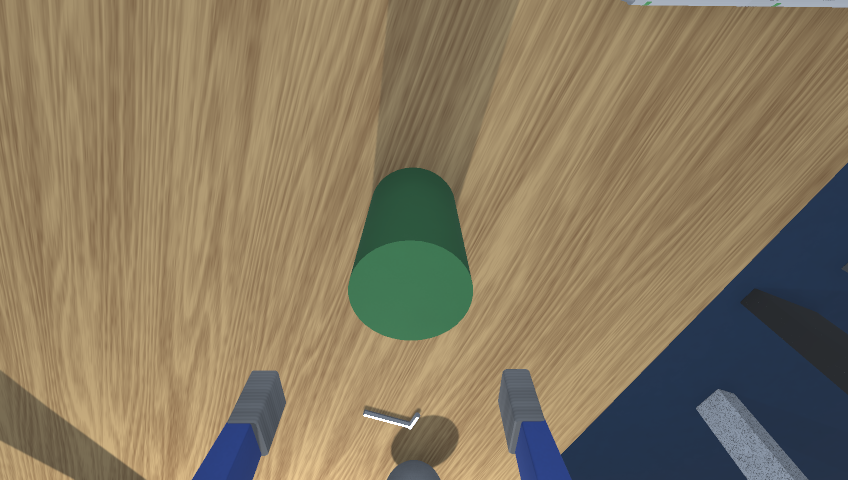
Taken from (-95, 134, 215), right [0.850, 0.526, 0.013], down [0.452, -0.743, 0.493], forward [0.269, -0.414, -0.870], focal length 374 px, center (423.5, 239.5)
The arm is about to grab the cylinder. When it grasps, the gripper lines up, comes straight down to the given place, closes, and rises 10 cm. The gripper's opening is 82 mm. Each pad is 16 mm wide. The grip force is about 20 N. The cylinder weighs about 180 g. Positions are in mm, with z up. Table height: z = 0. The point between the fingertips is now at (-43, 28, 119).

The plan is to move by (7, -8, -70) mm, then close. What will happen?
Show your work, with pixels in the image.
Open fingertips: (330, 293) and (478, 293)
Their height above the table: 49 mm
Way in: clear.
The fingers overlap it by 39 mm from their tips.
They meet a corner or a slope.
That's too steep for friction to hold.
Answer: It slips out as the fingers close.
